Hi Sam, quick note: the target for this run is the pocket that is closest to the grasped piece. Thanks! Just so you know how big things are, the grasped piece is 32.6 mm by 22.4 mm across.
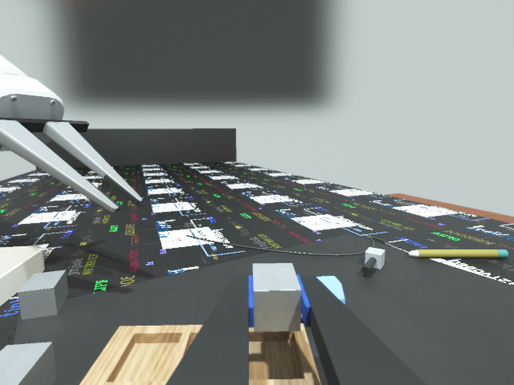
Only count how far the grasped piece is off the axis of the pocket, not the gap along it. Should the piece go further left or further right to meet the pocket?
left

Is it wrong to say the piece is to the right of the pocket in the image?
No
